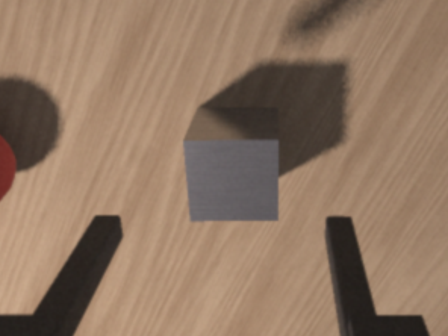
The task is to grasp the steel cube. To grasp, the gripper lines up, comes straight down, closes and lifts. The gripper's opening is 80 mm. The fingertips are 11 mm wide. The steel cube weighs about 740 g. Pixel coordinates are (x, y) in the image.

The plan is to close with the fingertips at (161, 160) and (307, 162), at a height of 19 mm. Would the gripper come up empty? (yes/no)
no
